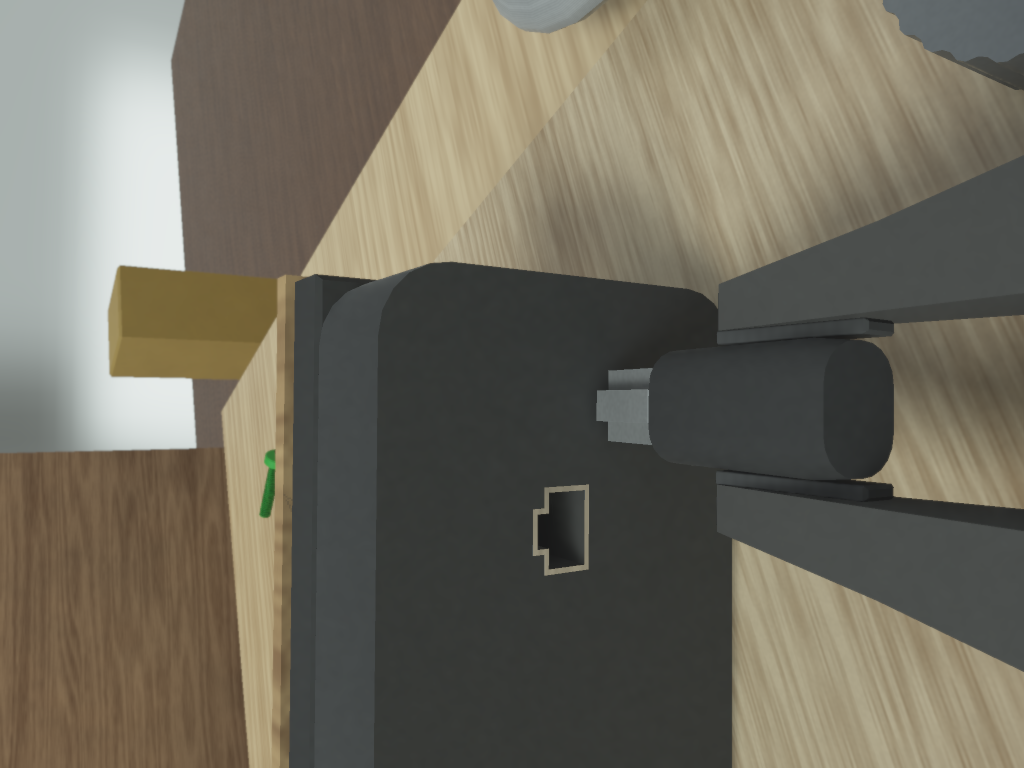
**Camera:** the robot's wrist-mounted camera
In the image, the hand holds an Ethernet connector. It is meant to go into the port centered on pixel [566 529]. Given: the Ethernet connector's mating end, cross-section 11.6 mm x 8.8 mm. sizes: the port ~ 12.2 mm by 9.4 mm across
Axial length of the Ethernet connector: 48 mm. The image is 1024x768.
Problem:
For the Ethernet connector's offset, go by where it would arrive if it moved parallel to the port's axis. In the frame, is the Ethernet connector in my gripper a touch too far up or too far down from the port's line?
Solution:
up

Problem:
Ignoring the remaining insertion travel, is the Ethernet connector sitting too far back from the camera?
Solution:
Yes.

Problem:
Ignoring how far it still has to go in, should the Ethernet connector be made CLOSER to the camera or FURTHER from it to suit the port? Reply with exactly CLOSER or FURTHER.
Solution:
CLOSER

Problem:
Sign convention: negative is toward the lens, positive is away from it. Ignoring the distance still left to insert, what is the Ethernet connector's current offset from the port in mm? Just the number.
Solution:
7.7

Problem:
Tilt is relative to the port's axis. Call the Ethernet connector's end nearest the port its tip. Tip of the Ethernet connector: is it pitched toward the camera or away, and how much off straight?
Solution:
Away, 8.1°

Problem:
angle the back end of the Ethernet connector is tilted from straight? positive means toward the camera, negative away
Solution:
+8.1°
